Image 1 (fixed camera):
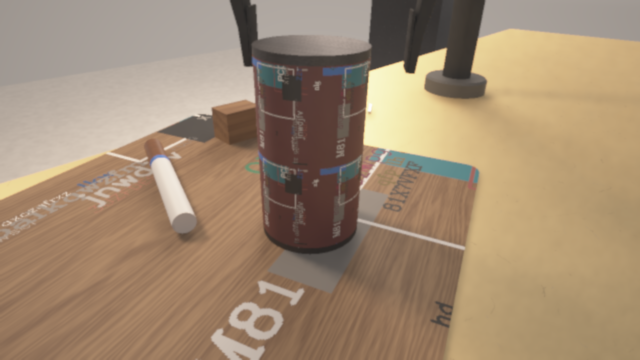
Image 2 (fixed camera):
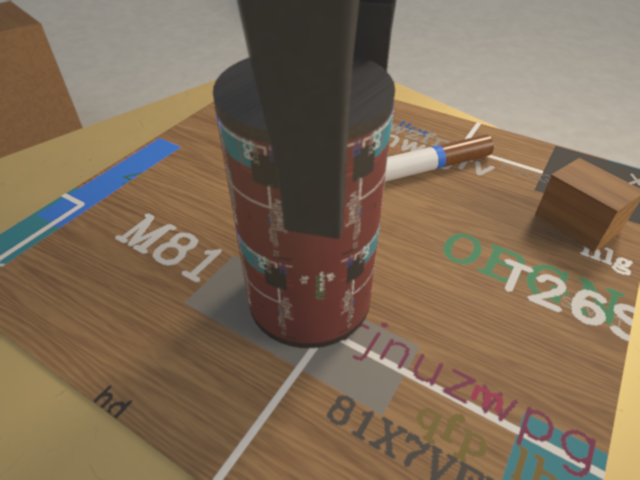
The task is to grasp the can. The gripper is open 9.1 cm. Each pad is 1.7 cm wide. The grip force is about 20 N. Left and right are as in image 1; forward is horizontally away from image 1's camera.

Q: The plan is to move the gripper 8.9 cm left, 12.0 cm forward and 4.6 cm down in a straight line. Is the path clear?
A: Yes
